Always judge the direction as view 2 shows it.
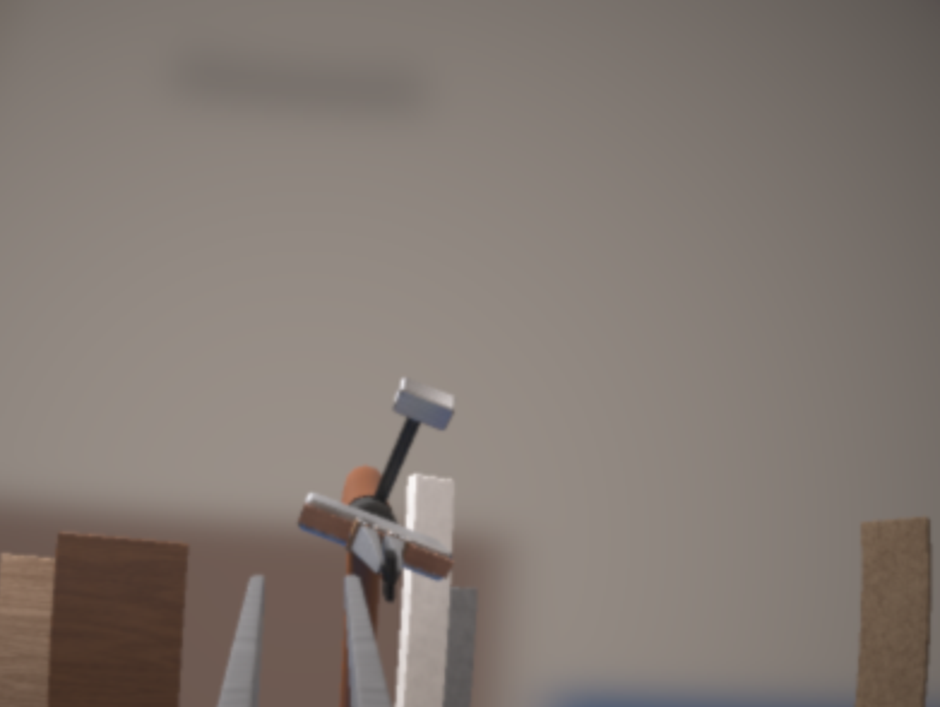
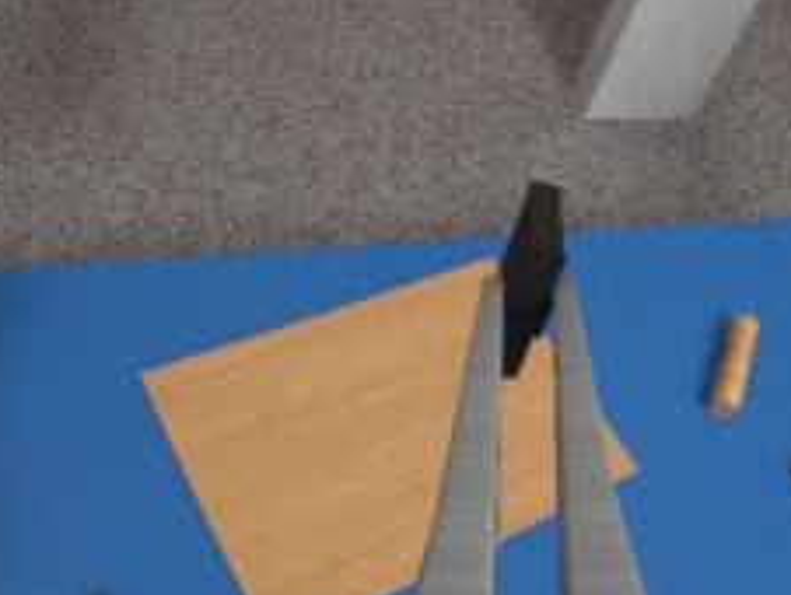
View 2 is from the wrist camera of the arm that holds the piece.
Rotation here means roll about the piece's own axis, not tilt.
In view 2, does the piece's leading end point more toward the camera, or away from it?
away
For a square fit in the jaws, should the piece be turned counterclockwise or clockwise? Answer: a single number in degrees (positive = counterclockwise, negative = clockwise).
+17
